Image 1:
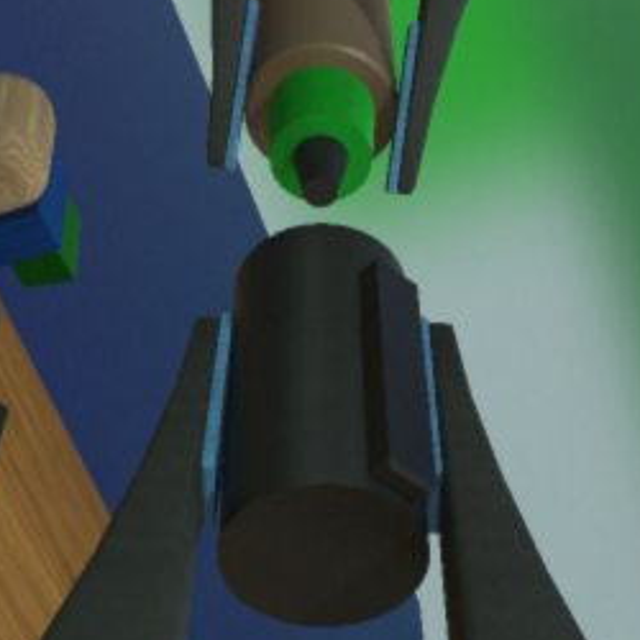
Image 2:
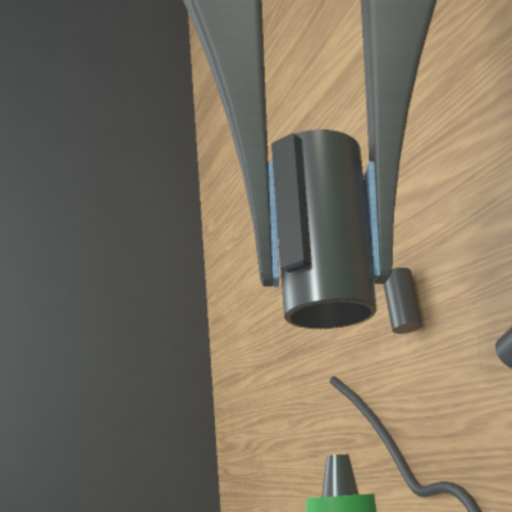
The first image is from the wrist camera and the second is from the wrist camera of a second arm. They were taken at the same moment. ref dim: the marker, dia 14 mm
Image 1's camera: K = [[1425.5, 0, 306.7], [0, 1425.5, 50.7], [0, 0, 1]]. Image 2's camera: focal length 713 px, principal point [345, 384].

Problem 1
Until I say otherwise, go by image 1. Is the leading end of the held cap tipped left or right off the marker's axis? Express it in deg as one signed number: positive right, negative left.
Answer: -1

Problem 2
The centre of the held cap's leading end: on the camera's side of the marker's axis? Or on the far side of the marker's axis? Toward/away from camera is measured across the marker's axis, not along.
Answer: Camera's side

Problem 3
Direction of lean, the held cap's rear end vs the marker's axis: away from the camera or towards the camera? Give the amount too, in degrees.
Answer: Away, 4°

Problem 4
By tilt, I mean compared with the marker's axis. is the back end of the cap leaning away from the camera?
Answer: yes
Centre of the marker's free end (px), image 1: [320, 192]
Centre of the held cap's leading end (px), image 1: [320, 289]
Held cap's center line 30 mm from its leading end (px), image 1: [323, 529]
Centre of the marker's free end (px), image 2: [337, 455]
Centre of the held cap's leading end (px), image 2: [330, 315]
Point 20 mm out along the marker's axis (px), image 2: [330, 349]
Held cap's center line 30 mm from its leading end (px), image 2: [317, 168]
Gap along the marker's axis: 0.025 m
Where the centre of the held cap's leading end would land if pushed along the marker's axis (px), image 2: [339, 453]
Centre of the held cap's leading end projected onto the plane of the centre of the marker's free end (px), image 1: [321, 157]
